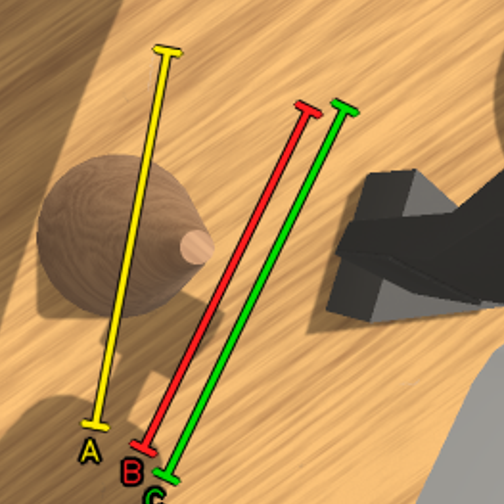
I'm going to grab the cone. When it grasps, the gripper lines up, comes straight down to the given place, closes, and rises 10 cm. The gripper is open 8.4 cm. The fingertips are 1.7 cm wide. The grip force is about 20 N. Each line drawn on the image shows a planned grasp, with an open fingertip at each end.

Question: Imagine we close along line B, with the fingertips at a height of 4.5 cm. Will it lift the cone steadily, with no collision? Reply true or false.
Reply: false
